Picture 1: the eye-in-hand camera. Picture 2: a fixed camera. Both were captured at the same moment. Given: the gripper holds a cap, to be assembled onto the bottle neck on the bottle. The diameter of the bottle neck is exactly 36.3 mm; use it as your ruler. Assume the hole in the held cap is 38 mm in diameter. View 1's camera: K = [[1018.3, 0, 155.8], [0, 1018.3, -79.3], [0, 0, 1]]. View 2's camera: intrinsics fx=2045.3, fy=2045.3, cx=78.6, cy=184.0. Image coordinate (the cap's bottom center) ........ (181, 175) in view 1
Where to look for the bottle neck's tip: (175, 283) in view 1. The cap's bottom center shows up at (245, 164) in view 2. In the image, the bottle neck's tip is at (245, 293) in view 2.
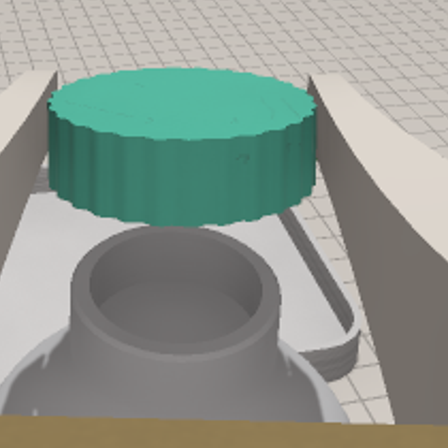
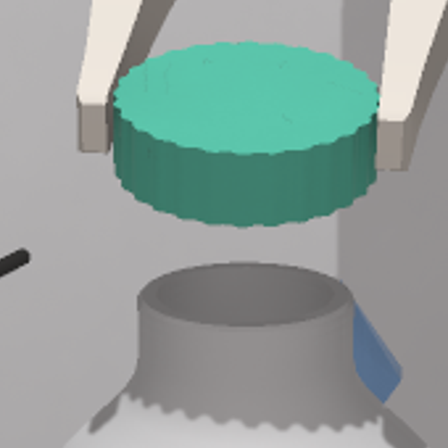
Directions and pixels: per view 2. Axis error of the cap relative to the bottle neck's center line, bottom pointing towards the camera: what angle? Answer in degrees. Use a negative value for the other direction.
-12

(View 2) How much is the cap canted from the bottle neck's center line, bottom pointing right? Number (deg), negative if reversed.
-1
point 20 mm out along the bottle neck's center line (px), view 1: (180, 181)
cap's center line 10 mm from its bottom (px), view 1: (181, 115)
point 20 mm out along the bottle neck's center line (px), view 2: (244, 178)
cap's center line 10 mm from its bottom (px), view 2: (246, 110)
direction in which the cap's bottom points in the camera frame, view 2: [0.02, 0.89, 0.46]
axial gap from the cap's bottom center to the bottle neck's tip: 22.0 mm
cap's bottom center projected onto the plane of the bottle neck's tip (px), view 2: (245, 290)
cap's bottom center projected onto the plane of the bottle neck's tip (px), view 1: (175, 287)

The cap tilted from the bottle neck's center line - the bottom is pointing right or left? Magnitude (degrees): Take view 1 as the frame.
right, 2 degrees

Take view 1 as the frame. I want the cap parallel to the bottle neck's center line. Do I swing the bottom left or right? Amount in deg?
left, 2 degrees
